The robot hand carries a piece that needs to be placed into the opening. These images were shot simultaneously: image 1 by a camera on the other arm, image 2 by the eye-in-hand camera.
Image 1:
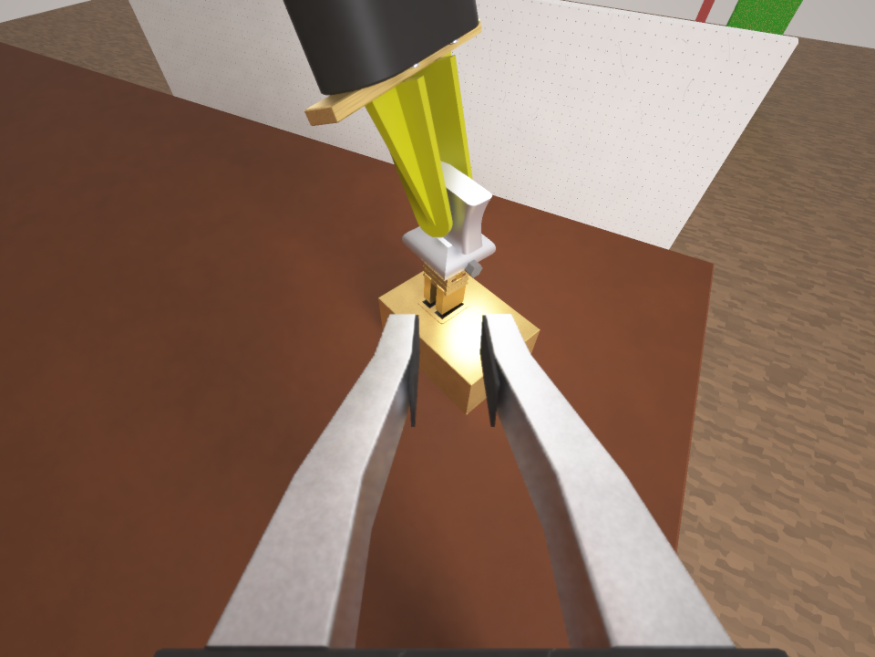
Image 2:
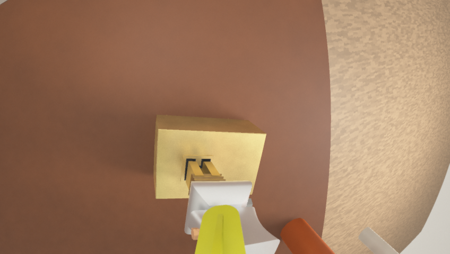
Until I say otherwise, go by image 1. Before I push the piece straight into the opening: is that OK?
No. Roll the piece 2° counterclockwise, as seen from its tail end. Then push it straight in.
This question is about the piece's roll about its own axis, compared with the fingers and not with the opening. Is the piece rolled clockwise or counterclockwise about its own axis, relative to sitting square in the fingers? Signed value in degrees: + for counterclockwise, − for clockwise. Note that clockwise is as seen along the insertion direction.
-21
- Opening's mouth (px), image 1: (443,303)
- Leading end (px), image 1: (443,300)
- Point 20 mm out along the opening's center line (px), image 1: (444,283)
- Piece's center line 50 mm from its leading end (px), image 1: (448,248)
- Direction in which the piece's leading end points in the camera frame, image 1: [-0.05, 0.60, 0.80]
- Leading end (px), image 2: (198,171)
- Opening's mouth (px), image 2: (197,169)
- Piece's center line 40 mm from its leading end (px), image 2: (211,197)
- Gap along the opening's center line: 3.0 mm
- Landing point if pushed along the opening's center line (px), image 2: (197,169)
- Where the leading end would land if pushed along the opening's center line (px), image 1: (443,302)
